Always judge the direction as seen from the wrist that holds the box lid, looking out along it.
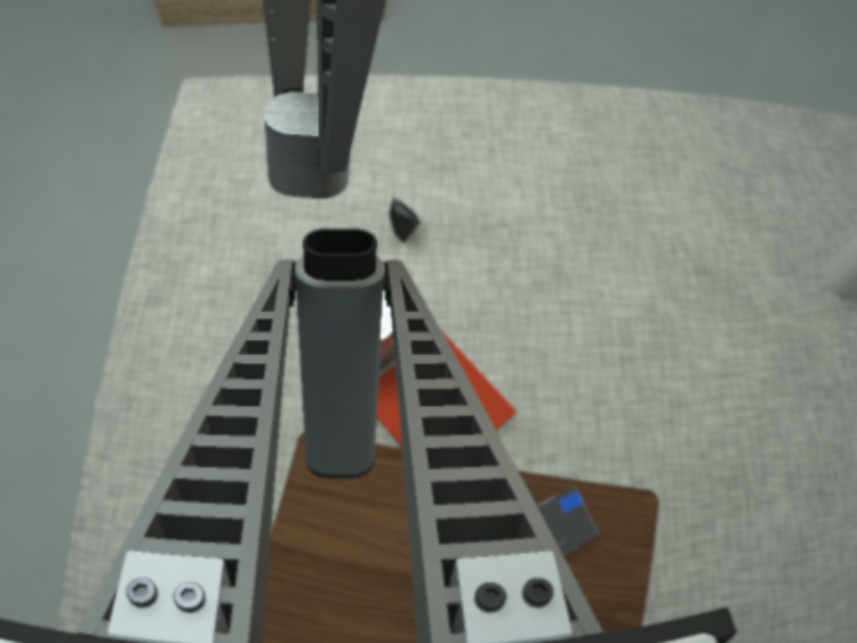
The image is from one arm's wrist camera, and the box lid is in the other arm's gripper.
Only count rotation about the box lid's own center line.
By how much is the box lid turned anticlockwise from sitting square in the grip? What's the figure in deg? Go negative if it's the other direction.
-31
